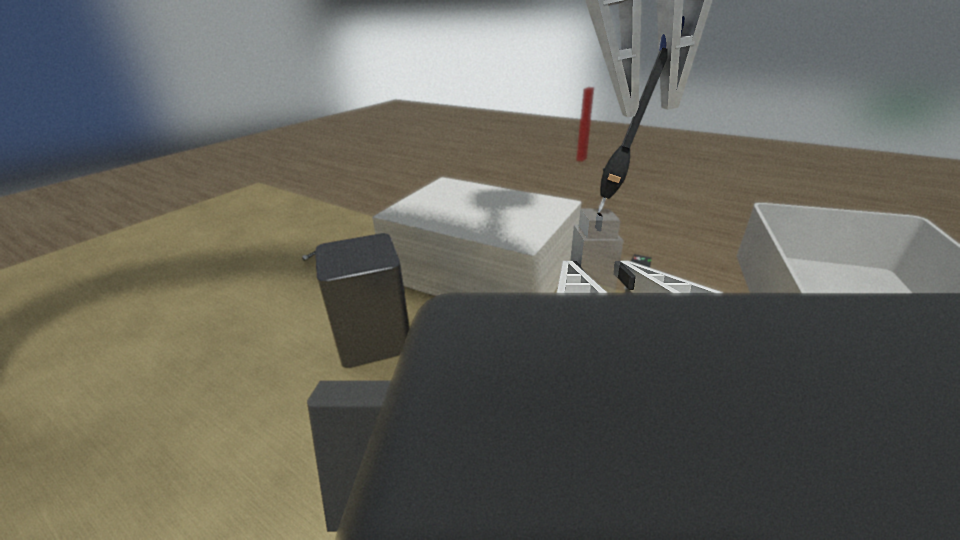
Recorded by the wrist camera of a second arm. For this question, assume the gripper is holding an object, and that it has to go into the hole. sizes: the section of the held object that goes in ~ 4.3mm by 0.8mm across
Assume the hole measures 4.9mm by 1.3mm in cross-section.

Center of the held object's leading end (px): [598, 212]
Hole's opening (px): [599, 214]
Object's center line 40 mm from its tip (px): [646, 94]
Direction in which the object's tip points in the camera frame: [-0.28, 0.89, 0.37]

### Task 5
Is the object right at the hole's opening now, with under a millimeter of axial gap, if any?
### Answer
Yes
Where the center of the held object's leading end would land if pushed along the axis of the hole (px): [598, 212]

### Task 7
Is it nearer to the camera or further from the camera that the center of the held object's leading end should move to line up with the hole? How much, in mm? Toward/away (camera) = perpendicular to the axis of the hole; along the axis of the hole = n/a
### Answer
Nearer, 1.6 mm

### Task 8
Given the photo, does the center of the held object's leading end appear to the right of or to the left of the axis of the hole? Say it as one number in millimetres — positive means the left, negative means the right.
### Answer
0.4

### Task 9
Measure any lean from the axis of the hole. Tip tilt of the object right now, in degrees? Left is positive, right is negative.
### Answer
+14.9°

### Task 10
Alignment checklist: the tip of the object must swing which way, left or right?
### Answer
right

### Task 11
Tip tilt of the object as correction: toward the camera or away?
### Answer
As correction, the tip should be tilted 7.6° away from the camera.

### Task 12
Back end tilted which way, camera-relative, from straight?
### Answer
Away from the camera.

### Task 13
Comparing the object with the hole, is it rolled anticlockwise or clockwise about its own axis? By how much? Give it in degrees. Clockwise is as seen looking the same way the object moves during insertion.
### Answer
Unclear from this view: probably between 21.0° clockwise and 16.0° anticlockwise. A closer look or another angle would help.
